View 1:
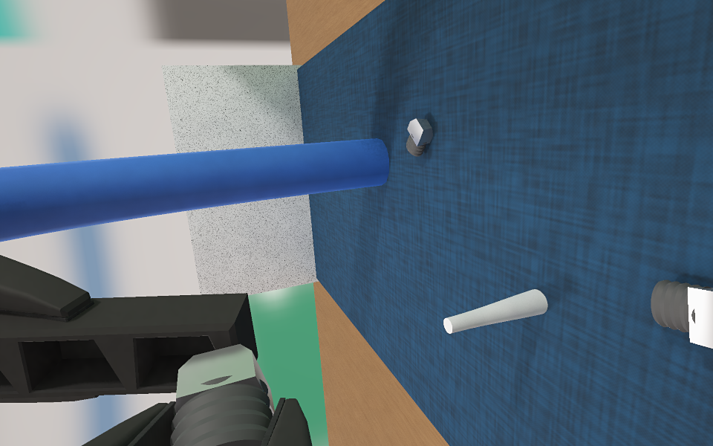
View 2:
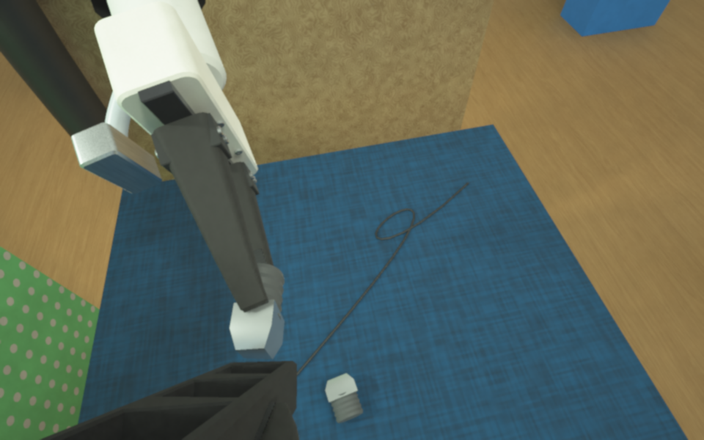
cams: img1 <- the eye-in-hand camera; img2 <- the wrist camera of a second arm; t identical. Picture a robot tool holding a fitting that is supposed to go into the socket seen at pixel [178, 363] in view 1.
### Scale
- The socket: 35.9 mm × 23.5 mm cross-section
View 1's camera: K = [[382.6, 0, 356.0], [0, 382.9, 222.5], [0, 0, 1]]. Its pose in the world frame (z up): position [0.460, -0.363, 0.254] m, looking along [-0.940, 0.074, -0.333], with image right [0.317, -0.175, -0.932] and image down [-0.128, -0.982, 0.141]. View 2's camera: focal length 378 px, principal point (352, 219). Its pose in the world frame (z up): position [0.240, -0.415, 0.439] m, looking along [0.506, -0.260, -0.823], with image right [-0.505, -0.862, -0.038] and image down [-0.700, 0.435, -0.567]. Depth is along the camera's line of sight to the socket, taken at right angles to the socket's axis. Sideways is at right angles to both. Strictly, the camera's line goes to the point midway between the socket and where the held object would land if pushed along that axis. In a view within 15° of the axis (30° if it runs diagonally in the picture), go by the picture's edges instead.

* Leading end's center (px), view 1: (220, 363)
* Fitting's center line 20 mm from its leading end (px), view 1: (222, 408)
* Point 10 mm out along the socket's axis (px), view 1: (166, 384)
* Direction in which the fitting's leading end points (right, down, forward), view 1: [-0.34, -0.38, 0.86]
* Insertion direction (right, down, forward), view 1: [-0.01, -0.40, 0.92]
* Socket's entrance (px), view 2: (250, 367)
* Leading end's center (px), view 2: (254, 354)
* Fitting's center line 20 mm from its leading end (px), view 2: (259, 312)
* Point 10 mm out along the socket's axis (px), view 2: (250, 342)
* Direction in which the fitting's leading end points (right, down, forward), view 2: [0.01, 0.84, -0.55]
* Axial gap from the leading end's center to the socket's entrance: 3.8 mm
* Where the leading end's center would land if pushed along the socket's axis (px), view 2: (254, 362)
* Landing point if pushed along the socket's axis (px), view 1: (223, 356)

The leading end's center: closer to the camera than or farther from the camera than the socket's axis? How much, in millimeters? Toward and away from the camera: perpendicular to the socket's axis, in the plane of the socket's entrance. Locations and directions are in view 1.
11.1 mm closer

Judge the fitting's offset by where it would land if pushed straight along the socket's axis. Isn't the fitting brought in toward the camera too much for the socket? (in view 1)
Yes

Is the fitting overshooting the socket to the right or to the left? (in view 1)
right

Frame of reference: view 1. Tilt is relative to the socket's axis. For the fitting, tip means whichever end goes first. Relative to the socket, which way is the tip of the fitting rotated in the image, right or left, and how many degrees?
Left, 17.0 degrees

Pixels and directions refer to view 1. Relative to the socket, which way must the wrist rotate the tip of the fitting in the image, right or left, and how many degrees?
Right, 17.0 degrees

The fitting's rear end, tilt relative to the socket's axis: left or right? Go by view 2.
Right

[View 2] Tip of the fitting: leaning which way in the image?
Left

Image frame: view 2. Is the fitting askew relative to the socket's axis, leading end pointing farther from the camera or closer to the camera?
Closer

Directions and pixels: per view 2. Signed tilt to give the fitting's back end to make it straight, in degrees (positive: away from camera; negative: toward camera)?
-18.2°
